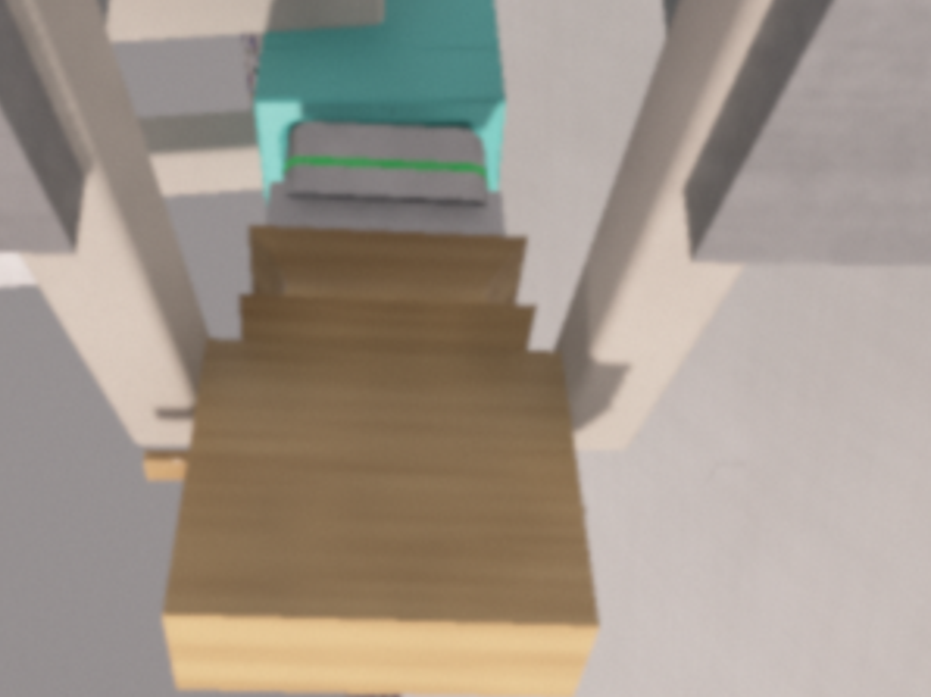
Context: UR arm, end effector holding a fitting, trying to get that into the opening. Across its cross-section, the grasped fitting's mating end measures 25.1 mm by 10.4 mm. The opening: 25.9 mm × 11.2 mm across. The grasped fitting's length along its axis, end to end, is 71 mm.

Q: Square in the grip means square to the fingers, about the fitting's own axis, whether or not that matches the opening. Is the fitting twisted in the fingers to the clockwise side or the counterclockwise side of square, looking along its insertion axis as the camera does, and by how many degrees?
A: the clockwise side, 2.1 degrees
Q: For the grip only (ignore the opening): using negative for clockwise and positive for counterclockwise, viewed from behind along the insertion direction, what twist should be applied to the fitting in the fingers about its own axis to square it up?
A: 2.1°
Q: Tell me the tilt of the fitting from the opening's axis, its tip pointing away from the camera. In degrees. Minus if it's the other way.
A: 0.0
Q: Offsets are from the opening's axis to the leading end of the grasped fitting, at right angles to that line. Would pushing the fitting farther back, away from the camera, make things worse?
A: No
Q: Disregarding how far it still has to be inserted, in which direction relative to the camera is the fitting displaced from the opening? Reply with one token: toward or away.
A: toward
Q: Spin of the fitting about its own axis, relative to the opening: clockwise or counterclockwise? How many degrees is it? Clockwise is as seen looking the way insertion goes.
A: clockwise, 3.1°
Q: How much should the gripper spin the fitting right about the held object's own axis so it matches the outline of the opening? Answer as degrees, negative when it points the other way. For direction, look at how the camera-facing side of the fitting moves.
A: -3.1
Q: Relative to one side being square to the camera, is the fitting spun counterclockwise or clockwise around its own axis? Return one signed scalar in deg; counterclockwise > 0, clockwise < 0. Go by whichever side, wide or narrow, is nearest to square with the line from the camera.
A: -2.1
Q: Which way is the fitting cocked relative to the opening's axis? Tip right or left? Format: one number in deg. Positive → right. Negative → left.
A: 0.0
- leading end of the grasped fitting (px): (385, 157)
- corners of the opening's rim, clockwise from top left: (283, 123), (476, 123), (472, 189), (289, 189)
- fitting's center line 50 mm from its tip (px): (381, 464)
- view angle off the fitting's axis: 36.8°
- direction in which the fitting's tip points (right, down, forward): [0.00, -0.74, 0.67]
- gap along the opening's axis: 7.6 mm
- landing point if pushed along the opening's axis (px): (385, 123)
